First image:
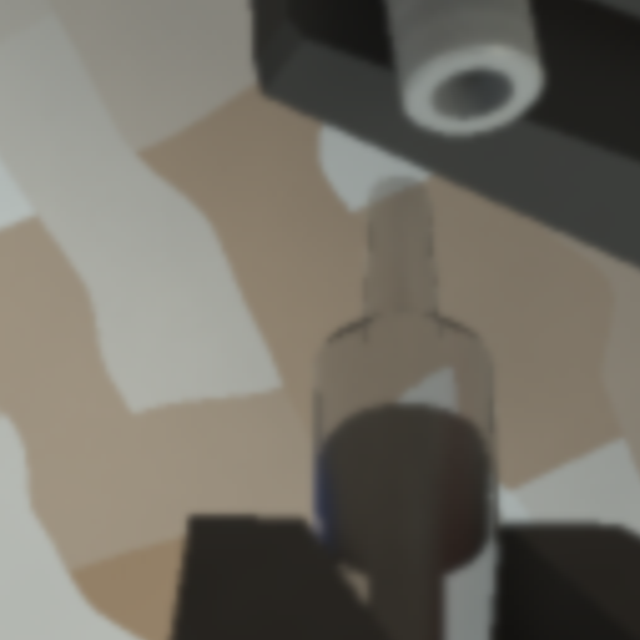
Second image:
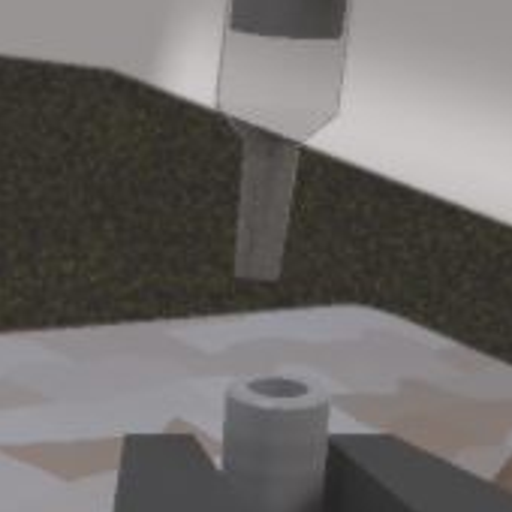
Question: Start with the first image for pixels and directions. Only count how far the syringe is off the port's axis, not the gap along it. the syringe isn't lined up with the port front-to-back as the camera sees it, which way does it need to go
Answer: back, away from the camera

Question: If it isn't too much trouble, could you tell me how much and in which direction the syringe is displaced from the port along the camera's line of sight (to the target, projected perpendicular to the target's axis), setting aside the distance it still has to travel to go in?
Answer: 2 mm toward the camera

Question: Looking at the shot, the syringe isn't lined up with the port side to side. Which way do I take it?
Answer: Right

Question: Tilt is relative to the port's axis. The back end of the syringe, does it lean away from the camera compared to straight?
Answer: No

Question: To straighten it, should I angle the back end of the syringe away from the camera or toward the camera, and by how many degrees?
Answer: Away from the camera, 10 degrees

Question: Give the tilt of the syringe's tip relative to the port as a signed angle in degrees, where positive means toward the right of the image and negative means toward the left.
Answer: +5°

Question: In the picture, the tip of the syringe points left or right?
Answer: right
